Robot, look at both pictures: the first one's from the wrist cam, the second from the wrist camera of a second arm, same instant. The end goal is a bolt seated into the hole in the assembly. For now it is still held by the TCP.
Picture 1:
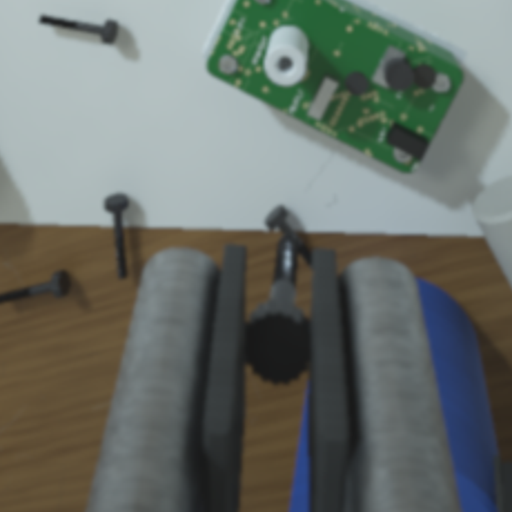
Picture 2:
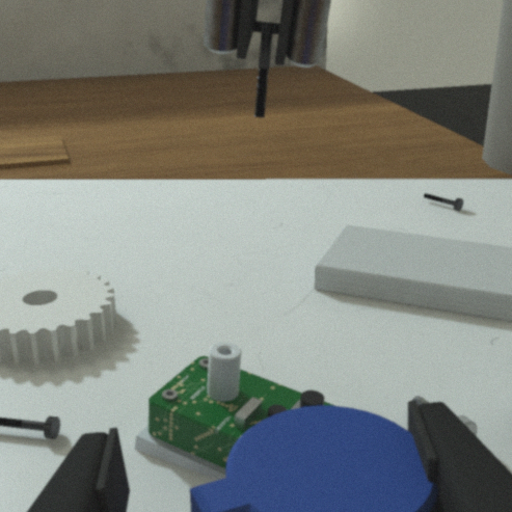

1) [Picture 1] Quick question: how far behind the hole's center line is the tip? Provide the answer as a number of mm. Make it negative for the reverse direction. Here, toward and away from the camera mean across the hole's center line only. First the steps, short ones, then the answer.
Picture 1: tip at (288, 245), hole at (285, 65)
Picture 2: tip at (259, 116), hole at (225, 350)
Let g be the gap along the axis, d the offset away from picture 1's camera, and s the offset to the right in picture 1
s ≈ 4.4 mm
In picture 1 it looks 22.7 mm out along the axis: 0.35 g + 0.94 d - 0.03 s = 22.7
In picture 2 it looks 60.3 mm out along the axis: 0.84 g - 0.54 d - 0.1 s = 60.3
Solving: g = 70.9 mm, d = -2.1 mm
So: -2.1
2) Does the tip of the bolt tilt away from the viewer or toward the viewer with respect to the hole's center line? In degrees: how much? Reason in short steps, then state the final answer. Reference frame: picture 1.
If it were straight, the bolt would be seen about 32° from end-on
It's seen about 24° from end-on
Its rear end leans 32 - 24 = 8° toward the viewer, so its tip points away from the viewer
So: away, 8°
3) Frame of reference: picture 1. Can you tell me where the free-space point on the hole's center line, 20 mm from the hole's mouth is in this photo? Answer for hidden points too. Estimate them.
(279, 100)
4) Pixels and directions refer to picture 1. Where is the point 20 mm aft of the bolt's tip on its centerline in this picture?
(279, 330)
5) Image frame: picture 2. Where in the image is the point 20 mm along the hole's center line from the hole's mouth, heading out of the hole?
(229, 292)
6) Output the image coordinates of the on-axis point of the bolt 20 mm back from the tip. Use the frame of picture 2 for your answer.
(266, 35)
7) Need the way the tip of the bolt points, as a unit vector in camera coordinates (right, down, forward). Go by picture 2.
[-0.10, 0.93, 0.35]
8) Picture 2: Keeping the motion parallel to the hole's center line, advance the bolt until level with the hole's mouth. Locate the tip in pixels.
(241, 349)
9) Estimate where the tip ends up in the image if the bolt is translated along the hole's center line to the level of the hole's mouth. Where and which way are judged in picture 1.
(304, 60)
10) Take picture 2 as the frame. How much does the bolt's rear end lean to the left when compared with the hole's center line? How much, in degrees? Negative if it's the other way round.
-1
